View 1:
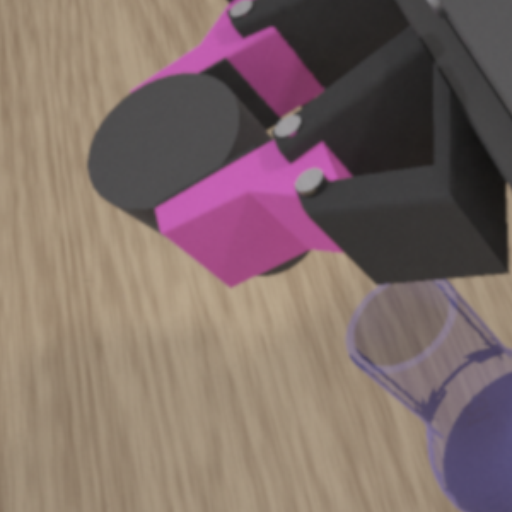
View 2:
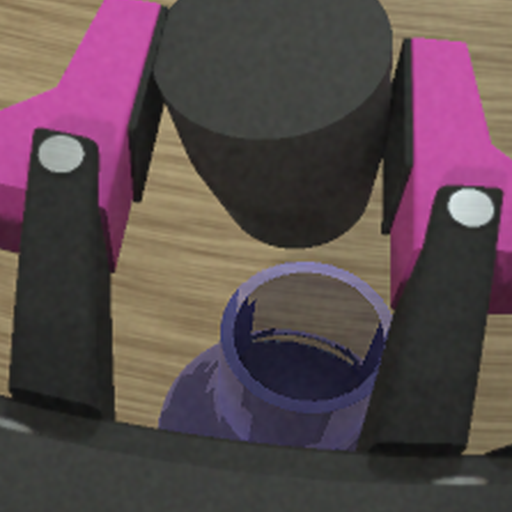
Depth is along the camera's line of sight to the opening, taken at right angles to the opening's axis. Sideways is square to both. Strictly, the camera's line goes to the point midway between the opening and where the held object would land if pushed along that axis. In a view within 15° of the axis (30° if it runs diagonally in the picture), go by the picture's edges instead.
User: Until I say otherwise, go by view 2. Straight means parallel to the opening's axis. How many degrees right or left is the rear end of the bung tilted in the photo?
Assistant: 11° left.

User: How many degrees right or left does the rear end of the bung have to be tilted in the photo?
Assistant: 11° right.

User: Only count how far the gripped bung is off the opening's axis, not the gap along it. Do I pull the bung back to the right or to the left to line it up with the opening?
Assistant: right

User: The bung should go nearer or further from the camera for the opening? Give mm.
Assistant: Nearer, 2.9 mm.

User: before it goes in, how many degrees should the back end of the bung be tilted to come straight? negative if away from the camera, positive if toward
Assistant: -2°

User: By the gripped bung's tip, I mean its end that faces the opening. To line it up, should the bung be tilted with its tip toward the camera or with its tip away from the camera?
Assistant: Tilt it 2° with its tip toward the camera.
